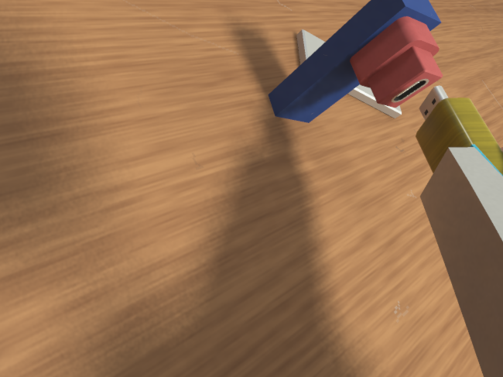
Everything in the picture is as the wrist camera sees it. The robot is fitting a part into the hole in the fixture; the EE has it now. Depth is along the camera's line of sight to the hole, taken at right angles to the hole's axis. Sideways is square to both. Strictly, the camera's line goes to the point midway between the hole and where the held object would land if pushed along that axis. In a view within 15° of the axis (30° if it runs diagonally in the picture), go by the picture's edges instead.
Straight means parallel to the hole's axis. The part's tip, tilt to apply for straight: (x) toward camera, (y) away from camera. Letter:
x
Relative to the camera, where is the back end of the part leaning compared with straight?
Toward the camera
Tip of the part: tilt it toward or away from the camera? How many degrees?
Toward, 13.3°
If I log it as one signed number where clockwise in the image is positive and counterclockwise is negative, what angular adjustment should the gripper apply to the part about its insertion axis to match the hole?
27.2°
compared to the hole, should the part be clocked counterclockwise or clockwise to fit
clockwise
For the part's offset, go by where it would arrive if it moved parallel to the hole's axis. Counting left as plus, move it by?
3.3 mm
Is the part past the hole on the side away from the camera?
No
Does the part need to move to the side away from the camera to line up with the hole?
Yes
